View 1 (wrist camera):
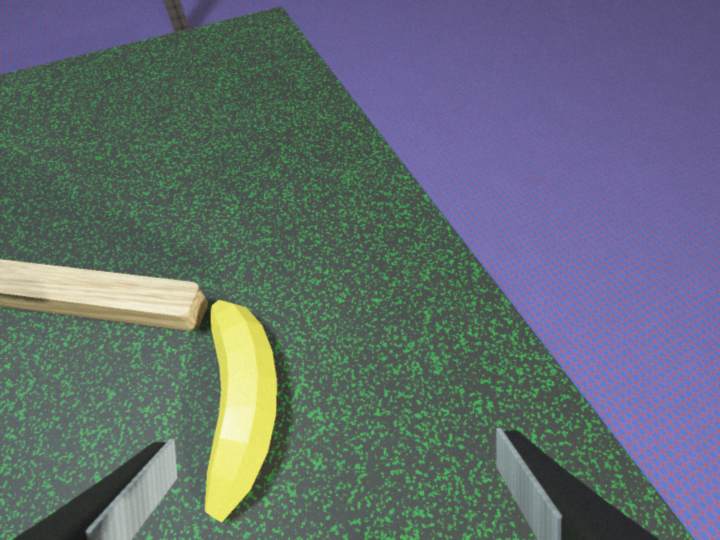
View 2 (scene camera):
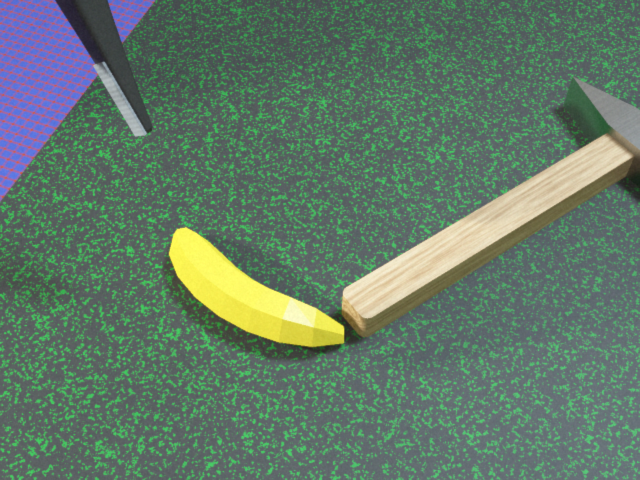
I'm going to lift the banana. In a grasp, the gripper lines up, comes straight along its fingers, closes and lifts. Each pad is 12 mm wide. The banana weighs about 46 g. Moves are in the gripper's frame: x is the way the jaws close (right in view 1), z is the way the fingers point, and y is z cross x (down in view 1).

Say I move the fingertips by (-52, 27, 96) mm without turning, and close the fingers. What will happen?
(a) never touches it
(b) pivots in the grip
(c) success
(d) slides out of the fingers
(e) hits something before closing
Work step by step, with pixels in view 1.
Open fingertips: (157, 413) and (337, 407)
Their height above the table: 11 mm
Way in: clear.
The fingers overlap it by 21 mm from their tips.
Width at the pads: 28 mm
Once gripped, the pads press on it head-on.
Weight: about 46 g
Center of mass: (241, 387)
The pads can hold that.
Answer: c

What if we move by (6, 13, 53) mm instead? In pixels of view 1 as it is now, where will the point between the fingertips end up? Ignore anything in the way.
(358, 417)

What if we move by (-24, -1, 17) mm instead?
(264, 425)

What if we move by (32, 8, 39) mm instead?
(429, 418)

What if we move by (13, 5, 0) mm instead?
(379, 469)
